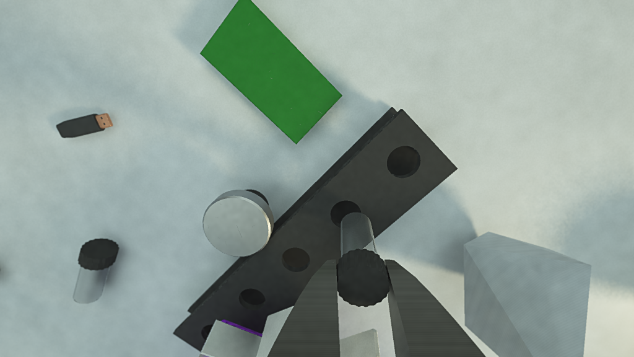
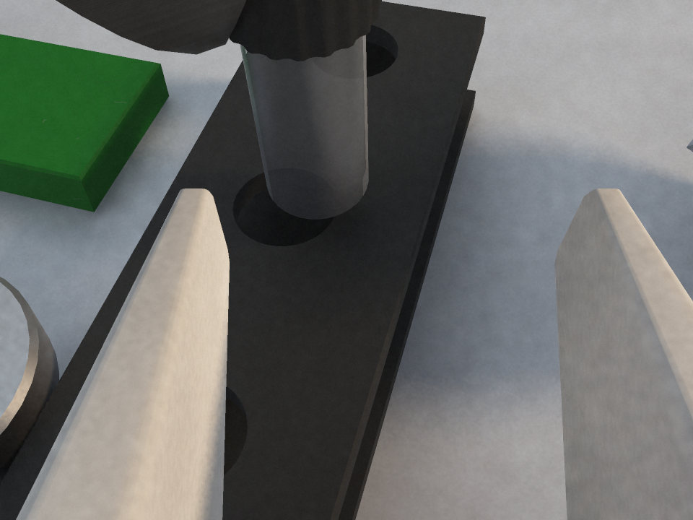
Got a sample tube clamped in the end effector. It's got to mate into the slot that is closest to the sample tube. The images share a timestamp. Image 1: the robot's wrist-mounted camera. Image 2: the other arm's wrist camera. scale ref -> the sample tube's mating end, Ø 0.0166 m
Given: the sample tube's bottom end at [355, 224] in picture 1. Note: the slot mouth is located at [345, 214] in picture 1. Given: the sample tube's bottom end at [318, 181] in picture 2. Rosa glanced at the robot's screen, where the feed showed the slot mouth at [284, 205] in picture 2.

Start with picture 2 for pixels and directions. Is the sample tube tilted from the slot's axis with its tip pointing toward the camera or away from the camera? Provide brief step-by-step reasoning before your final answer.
Tip at [318, 181]
30 mm back along its center line: [303, 38]
If it were straight, that would be at [306, 28]
The difference has a component of 9.7 px toward the camera
At about 4.66 px/mm, that's 9.7 / 4.66 = 2.1 mm
Its back end leans asin(2.1 / 30) = 4° that way, so its tip points away from the camera
Answer: Away
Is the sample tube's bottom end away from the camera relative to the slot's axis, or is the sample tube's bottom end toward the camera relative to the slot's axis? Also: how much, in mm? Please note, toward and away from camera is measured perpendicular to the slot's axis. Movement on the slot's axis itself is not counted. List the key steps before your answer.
Picture 2: tip at [318, 181], slot at [284, 205]
Picture 1: tip at [355, 224], slot at [345, 214]
Let g be the gap along the axis, d the offset away from picture 2's camera, and s the offset to the right in picture 2
s ≈ 5.9 mm
In picture 2 it looks 3.2 mm out along the axis: 0.67 g + 0.75 d - 0.02 s = 3.2
In picture 1 it looks 6.1 mm out along the axis: 0.44 g - 0.77 d + 0.46 s = 6.1
Solving: g = 6.0 mm, d = -1.0 mm
Answer: Toward, 1.0 mm
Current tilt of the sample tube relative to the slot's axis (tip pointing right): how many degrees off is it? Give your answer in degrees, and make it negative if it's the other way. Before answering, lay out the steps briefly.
Tip at [318, 181]
30 mm back along its center line: [303, 38]
If it were straight, that would be at [306, 28]
The difference has a component of 4.4 px left
At about 7.52 px/mm, that's 4.4 / 7.52 = 0.6 mm
Its back end leans asin(0.6 / 30) = 1° that way, so its tip points right
Answer: 1
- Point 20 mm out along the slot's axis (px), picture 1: [348, 232]
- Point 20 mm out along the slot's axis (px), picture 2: [273, 117]
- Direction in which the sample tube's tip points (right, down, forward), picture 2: [0.04, 0.55, 0.83]
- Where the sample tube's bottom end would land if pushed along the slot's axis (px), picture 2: [319, 206]
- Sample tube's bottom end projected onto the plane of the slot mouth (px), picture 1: [354, 219]
